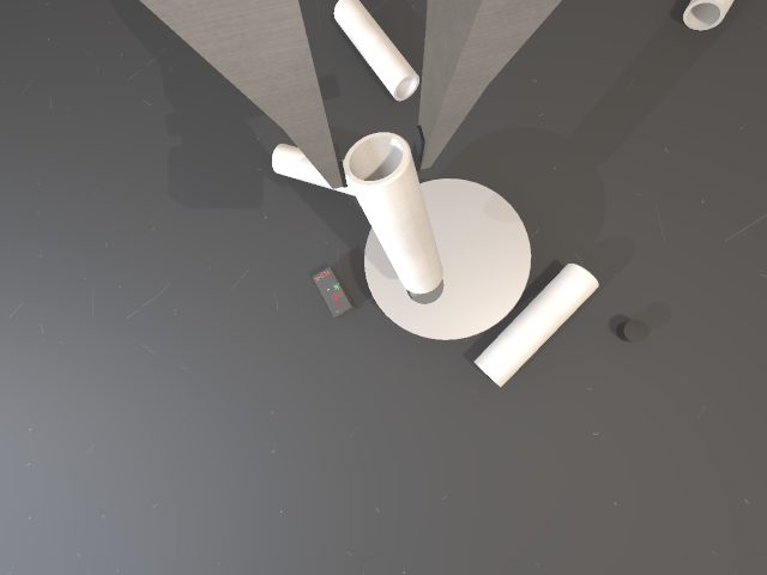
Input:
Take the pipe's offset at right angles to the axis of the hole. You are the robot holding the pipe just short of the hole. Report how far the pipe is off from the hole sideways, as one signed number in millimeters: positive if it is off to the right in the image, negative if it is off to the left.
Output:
+1.2 mm
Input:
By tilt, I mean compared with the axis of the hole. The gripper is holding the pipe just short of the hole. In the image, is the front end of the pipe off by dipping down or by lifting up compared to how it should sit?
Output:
down
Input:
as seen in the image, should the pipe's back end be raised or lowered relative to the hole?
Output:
it should be lowered.
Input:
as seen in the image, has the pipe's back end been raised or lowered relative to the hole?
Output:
it's been raised.
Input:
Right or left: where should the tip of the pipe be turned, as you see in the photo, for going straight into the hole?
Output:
left
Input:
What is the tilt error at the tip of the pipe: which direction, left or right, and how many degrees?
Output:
Right, 4.4°
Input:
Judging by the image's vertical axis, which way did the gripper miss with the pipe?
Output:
Up
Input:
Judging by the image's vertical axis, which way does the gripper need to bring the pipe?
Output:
Down
